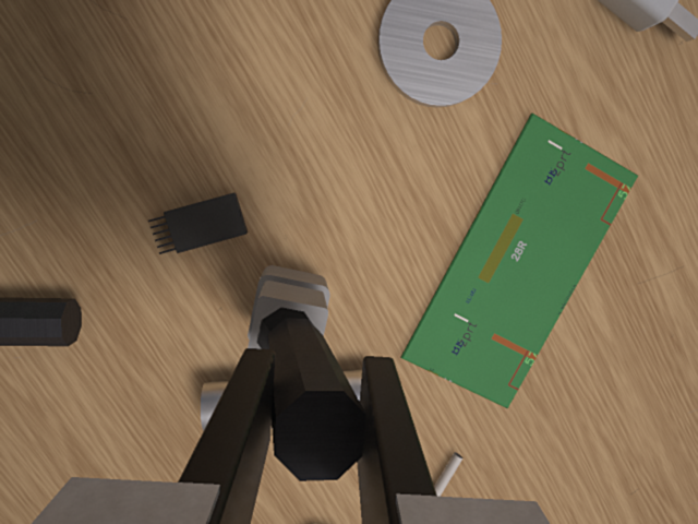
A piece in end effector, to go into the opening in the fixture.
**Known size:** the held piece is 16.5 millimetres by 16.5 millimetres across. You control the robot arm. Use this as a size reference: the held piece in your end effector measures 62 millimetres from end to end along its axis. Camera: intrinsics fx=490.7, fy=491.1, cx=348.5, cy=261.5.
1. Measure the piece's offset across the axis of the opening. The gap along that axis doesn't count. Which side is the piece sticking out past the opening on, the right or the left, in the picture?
right
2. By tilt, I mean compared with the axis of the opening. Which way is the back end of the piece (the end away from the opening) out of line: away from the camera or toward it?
Toward it
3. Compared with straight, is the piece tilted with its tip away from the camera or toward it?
It's tilted with its tip away from the camera.
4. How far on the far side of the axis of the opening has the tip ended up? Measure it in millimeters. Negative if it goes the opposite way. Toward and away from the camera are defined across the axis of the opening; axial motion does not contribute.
1.9
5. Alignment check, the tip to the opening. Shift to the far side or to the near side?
Near side
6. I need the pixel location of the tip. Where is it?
[295, 345]
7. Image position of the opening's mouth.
[287, 336]
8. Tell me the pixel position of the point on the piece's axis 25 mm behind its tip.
[302, 371]
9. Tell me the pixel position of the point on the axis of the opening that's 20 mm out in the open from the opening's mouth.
[284, 358]
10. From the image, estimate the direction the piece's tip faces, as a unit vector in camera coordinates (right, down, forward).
[-0.18, -0.09, 0.98]
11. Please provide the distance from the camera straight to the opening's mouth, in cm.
15.3 cm
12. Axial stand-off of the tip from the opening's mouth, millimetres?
2.6 mm
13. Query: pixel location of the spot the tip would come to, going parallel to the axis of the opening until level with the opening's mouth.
[295, 342]
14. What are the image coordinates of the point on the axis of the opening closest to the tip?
[286, 338]
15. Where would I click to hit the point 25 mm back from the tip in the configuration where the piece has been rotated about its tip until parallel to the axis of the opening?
[294, 376]
